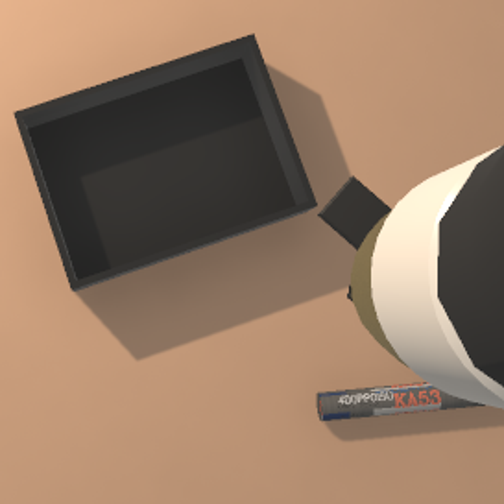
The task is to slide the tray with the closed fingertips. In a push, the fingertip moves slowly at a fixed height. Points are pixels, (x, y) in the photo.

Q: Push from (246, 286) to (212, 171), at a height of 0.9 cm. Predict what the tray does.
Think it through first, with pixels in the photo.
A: In the photo, it goes mostly up.
The center of mass is at (162, 165).
The push's line passes right of the center of mass.
Pushing up, right of the center of mass, turns it counterclockwise.
Answer: It slides, and turns counterclockwise by about 25° (seen from above).
